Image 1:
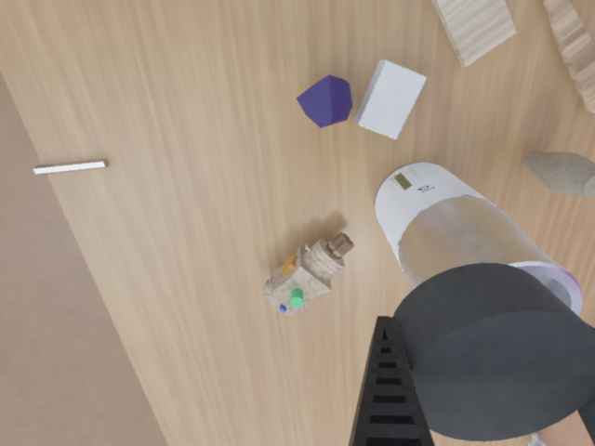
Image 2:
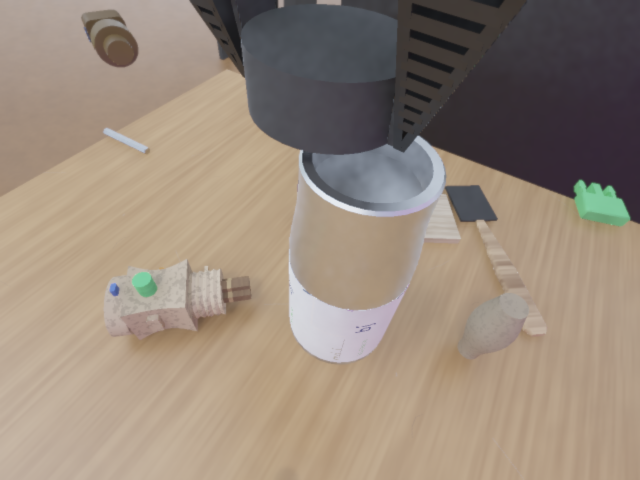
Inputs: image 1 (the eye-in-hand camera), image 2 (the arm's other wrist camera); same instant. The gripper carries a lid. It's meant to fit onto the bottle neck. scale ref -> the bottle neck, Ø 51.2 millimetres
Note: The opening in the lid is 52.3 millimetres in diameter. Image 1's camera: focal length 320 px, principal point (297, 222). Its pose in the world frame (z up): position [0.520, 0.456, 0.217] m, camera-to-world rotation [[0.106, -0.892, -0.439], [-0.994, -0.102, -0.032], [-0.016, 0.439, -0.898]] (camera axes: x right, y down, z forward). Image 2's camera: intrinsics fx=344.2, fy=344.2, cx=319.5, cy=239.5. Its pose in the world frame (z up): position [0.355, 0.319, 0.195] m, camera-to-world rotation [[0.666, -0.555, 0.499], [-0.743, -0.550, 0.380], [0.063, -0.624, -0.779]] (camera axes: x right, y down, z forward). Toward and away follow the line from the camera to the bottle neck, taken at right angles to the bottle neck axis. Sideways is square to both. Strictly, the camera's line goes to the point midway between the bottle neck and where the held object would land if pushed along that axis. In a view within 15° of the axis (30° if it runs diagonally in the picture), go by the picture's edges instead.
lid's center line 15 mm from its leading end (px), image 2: (332, 62)
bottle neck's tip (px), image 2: (372, 159)
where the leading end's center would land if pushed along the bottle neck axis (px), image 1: (455, 309)
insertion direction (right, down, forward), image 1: [0.02, -0.44, 0.90]
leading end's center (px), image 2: (328, 105)
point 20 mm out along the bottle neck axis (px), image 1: (548, 361)
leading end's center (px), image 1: (467, 328)
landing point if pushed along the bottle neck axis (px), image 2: (326, 129)
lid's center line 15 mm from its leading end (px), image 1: (489, 363)
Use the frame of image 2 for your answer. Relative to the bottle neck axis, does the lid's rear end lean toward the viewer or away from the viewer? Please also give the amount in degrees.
0.0°
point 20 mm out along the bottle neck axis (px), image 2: (385, 106)
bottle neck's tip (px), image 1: (512, 318)
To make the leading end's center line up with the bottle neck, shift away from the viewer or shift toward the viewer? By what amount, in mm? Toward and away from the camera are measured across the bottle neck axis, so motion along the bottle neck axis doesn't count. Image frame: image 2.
14.2 mm toward
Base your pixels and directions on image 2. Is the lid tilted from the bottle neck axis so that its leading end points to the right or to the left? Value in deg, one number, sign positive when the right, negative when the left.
0.0
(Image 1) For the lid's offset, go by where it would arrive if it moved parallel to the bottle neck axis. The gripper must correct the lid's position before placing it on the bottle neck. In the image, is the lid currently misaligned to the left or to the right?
To the left
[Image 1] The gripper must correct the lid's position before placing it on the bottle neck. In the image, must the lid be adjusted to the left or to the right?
To the right
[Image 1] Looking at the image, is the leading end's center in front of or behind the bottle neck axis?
in front
